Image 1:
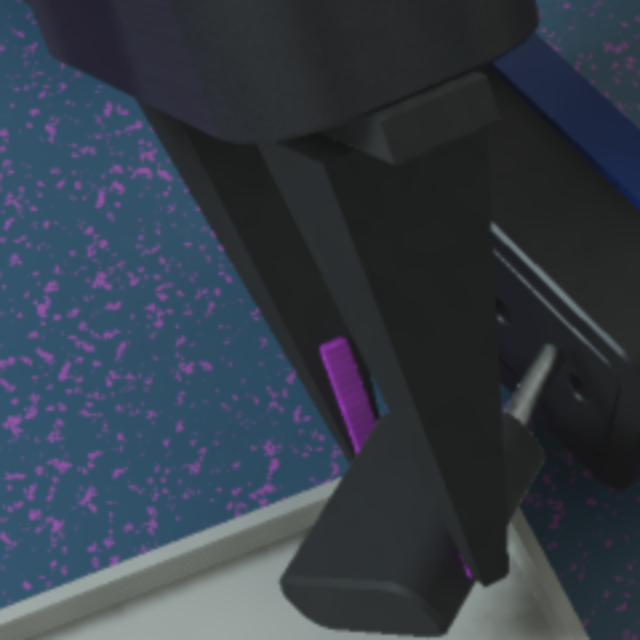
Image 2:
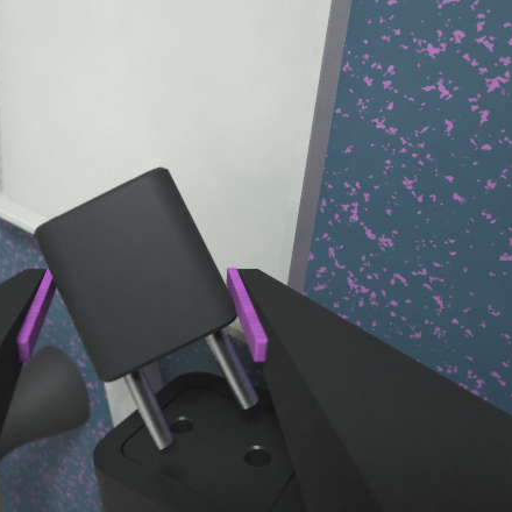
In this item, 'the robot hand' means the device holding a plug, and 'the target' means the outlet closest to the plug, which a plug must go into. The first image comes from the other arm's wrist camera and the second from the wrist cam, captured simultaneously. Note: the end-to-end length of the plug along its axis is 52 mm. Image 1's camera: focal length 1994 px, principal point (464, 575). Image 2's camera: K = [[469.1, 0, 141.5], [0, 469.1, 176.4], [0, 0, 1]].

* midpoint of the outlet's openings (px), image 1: (539, 349)
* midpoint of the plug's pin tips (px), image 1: (510, 353)
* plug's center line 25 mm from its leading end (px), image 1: (439, 473)
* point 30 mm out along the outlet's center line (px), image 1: (399, 452)
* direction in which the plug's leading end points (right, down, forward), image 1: [0.45, -0.79, 0.41]
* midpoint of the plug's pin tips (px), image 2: (207, 425)
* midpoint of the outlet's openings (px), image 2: (217, 439)
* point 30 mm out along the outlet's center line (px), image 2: (196, 306)
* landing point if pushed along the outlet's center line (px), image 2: (212, 451)
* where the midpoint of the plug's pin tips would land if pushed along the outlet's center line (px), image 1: (537, 334)
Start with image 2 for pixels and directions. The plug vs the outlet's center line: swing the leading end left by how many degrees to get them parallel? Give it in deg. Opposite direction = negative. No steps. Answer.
17.4
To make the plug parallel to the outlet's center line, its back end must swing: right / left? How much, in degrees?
17.4° right
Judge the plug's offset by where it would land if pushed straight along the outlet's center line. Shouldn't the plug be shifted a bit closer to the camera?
No
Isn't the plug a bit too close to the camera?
Yes
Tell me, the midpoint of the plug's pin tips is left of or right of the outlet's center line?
left
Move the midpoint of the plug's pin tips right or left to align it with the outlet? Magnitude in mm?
1.5 mm right
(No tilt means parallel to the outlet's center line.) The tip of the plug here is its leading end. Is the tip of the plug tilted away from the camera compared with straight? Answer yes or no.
no
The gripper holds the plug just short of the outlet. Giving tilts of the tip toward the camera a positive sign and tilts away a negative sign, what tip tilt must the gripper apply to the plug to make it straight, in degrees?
-13.6°
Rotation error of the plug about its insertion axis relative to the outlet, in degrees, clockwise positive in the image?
-41.7
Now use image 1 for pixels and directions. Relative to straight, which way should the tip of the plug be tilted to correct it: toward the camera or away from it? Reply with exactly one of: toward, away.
toward
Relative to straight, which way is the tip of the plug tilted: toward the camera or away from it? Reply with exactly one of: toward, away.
away
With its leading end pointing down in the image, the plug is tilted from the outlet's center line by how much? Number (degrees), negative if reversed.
-19.9
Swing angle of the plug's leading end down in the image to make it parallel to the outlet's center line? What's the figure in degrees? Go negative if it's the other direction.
19.9
